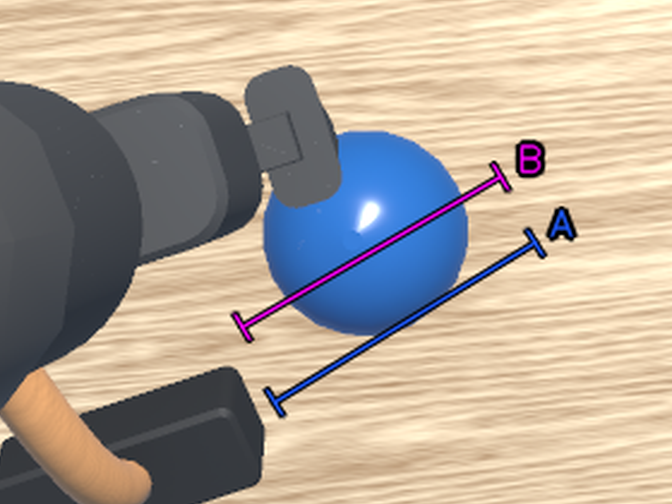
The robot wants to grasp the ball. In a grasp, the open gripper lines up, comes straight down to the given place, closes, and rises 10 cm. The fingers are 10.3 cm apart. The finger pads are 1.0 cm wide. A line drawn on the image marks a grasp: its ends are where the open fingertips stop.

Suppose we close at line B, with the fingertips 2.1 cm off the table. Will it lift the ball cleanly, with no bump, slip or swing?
Yes
